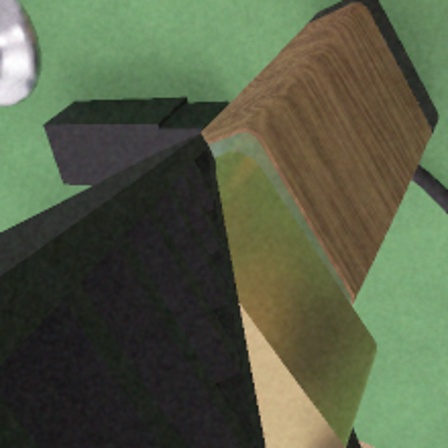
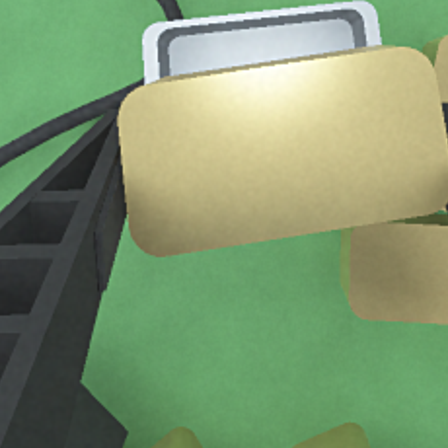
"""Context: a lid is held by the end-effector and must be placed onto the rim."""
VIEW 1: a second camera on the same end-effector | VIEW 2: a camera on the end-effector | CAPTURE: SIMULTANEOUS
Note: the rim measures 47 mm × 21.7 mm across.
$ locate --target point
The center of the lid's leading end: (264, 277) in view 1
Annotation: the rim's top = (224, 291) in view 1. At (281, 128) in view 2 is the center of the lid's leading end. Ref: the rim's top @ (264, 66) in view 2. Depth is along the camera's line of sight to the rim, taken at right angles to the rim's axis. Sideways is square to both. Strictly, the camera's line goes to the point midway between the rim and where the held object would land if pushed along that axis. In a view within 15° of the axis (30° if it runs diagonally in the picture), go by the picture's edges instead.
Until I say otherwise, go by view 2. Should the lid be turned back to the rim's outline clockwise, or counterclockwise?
clockwise

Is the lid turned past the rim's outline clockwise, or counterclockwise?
counterclockwise

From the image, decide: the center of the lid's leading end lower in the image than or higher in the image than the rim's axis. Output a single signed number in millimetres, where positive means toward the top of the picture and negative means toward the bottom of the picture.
-12

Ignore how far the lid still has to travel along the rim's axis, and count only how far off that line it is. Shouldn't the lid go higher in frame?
Yes

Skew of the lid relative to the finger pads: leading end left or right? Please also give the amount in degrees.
0.0°

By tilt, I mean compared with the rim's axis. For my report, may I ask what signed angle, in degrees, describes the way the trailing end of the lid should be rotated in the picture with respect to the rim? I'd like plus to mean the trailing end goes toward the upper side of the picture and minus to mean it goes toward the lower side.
+4.7°

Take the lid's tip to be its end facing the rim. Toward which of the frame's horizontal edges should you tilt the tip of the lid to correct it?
Toward the bottom edge

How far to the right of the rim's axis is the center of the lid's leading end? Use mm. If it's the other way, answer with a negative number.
3

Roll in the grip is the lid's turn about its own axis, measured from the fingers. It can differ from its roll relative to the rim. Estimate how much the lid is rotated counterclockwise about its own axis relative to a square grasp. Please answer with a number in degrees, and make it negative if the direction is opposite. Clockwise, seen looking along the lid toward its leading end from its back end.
7.2
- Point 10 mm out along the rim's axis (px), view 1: (202, 322)
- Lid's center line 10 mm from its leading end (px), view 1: (246, 309)
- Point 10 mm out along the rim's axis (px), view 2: (265, 64)
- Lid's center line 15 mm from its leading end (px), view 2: (283, 139)
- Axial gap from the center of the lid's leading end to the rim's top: 1 mm
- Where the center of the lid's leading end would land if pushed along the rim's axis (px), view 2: (281, 128)
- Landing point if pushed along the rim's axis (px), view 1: (267, 272)

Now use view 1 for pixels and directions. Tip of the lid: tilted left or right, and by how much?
Left by 3.1°

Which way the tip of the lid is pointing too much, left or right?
It points too much to the left.

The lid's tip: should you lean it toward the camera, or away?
toward
